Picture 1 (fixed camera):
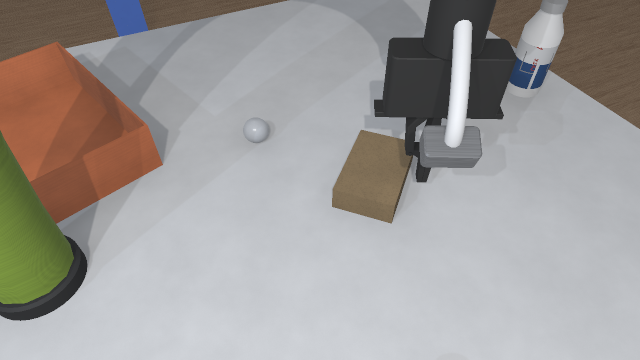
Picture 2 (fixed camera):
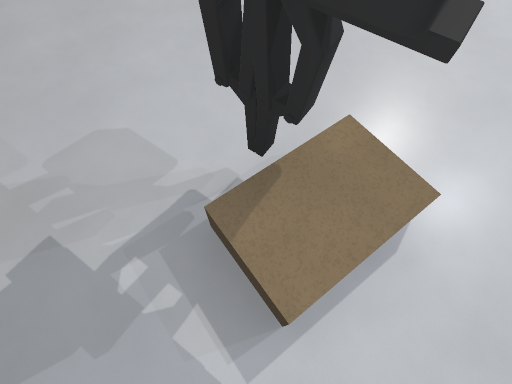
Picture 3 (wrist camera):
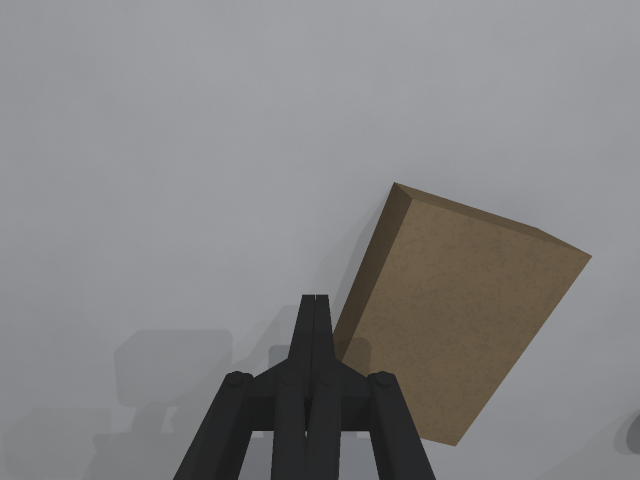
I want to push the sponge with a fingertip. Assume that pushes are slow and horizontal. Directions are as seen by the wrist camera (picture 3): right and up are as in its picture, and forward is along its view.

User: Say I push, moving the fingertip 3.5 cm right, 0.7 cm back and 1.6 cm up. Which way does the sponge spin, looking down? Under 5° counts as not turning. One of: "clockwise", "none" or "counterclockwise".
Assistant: clockwise

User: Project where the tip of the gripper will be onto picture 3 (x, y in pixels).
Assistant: (401, 271)

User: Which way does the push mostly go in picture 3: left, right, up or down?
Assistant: right

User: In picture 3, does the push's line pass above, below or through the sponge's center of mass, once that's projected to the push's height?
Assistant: Above it

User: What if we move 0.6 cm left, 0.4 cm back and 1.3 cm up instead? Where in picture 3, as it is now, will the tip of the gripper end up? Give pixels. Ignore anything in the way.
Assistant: (301, 279)
